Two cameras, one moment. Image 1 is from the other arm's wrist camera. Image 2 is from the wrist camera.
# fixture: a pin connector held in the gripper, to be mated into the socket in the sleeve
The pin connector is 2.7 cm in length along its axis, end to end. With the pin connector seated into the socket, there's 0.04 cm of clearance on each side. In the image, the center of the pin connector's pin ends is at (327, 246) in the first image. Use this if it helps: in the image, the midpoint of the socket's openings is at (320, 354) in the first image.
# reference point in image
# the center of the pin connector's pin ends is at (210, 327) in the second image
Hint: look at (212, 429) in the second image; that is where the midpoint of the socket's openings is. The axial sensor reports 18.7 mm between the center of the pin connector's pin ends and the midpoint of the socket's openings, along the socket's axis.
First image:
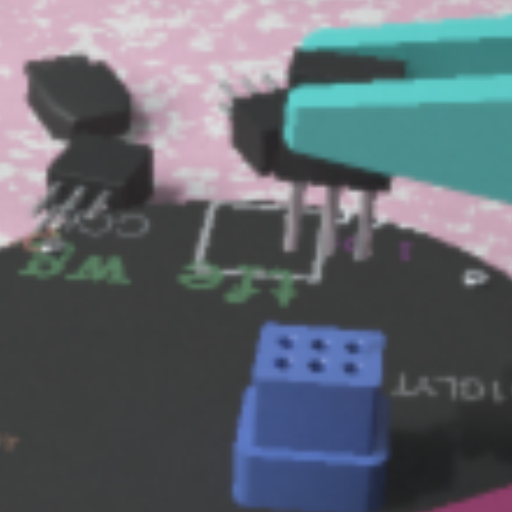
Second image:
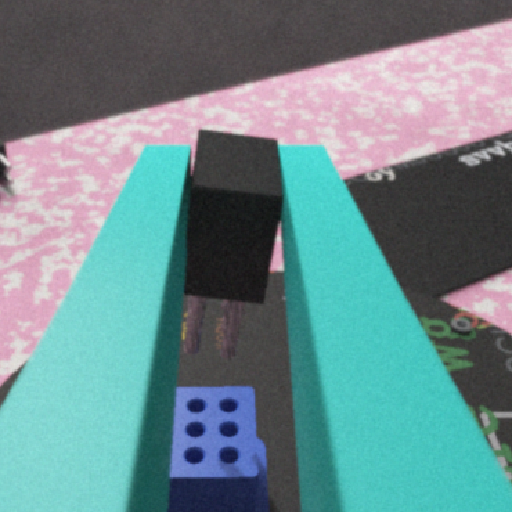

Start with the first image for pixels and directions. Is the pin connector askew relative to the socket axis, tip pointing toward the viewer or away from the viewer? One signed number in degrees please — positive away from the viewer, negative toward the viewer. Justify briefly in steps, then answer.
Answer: If it were straight, the pin connector would be seen about 57° from end-on
It's seen about 66° from end-on
Its upper end leans 66 - 57 = 9° away from the viewer, so its tip points toward the viewer
So: -9
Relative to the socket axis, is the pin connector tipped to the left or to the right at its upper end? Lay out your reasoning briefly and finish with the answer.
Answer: Tip at (327, 246)
20 mm back along its center line: (342, 115)
If it were straight, that would be at (336, 123)
The difference has a component of 5.9 px to the right
At about 7.11 px/mm, that's 5.9 / 7.11 = 0.8 mm
Its upper end leans asin(0.8 / 20) = 2° that way, so its tip points to the left
So: Right
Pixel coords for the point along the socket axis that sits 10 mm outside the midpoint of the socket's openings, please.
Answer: (324, 297)
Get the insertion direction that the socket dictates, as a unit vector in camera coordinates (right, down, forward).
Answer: [-0.09, 0.94, 0.34]
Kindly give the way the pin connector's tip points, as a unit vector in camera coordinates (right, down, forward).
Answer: [-0.12, 0.97, 0.20]
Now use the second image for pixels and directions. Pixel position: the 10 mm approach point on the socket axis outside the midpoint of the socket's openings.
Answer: (211, 376)
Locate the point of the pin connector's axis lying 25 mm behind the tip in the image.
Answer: (236, 176)
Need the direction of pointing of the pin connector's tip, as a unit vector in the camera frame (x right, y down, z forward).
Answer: [-0.15, 0.90, 0.41]
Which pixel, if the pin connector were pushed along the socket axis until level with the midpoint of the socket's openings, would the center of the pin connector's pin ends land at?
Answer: (211, 429)
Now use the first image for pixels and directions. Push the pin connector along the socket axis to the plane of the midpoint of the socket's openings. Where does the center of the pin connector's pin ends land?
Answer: (319, 355)
